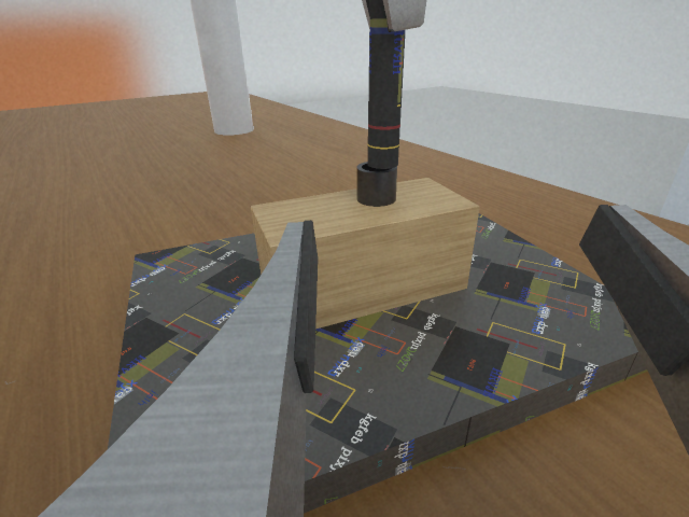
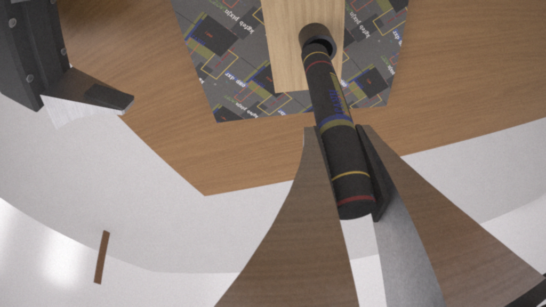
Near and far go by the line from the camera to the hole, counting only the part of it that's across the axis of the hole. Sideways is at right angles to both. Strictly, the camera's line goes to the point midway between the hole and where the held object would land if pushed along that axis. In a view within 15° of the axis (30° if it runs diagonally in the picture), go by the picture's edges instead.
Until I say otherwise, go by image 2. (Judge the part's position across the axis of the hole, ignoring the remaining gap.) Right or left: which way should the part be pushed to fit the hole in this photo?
It should be pushed to the right.

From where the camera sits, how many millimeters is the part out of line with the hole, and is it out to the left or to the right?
3 mm, to the left
